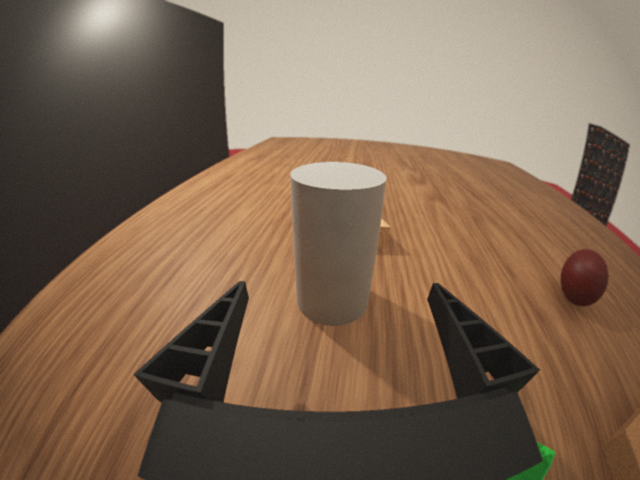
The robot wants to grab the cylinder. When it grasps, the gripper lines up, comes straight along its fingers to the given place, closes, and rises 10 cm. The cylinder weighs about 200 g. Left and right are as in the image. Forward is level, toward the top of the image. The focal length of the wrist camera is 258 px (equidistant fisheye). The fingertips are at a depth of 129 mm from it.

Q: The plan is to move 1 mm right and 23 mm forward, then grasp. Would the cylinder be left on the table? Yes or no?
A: Yes

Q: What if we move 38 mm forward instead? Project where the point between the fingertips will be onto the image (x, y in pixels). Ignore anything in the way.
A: (336, 250)

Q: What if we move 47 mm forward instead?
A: (336, 244)

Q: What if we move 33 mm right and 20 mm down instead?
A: (396, 317)

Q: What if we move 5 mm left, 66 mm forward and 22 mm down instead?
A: (327, 254)
